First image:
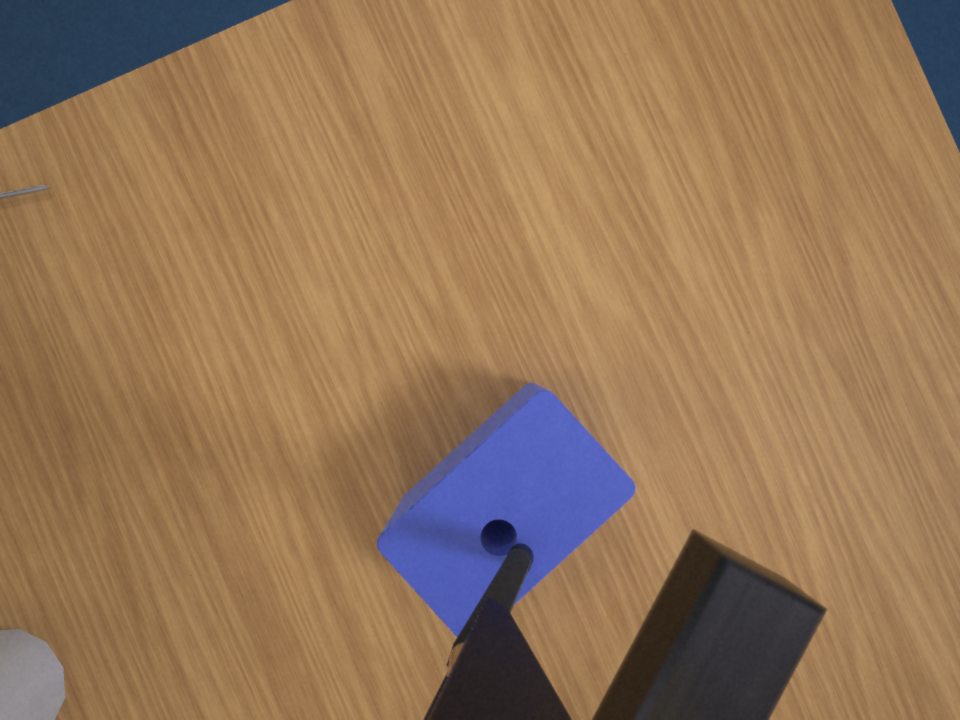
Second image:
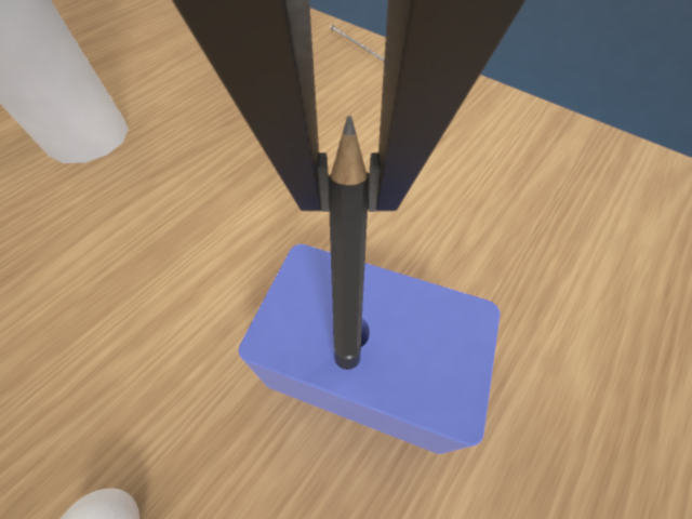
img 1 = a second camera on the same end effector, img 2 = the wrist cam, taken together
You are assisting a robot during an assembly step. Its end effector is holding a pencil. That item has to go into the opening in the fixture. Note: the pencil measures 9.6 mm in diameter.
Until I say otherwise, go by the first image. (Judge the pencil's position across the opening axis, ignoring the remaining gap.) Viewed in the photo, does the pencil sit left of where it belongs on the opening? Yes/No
No
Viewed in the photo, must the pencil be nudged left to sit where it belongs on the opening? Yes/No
Yes
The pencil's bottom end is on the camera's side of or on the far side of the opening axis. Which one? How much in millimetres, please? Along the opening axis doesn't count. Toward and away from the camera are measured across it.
Far side, 7.5 mm
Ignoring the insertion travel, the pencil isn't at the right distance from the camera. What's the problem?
It's too far from the camera.
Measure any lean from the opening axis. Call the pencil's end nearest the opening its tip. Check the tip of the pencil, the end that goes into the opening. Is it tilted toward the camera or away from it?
Away from it
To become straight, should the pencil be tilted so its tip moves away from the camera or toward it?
It should be tilted so its tip moves toward the camera.
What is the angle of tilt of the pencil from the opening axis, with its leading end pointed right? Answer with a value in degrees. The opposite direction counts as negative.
13
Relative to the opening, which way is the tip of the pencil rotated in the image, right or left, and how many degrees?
Right, 13 degrees
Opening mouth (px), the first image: x=498, y=537
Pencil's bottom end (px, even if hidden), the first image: x=521, y=555
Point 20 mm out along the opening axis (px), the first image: x=500, y=562
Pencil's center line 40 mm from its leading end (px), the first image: x=500, y=597
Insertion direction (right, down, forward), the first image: [0.01, 0.01, 1.00]
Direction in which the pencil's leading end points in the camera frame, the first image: [0.24, 0.14, 0.96]
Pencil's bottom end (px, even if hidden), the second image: x=347, y=359
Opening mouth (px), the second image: x=351, y=332
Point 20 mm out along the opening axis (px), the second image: x=351, y=311
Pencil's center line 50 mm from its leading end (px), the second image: x=348, y=260
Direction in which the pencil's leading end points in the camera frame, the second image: [-0.01, 0.74, 0.67]
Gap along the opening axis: 1.2 mm
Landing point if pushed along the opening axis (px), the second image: x=347, y=360
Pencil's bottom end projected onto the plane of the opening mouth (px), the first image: x=521, y=554
